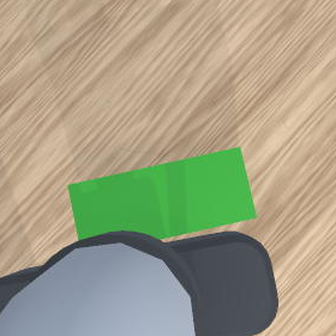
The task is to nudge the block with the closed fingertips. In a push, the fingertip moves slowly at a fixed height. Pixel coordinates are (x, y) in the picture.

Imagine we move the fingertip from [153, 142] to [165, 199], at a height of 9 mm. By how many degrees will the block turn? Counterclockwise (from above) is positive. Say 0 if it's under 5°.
0
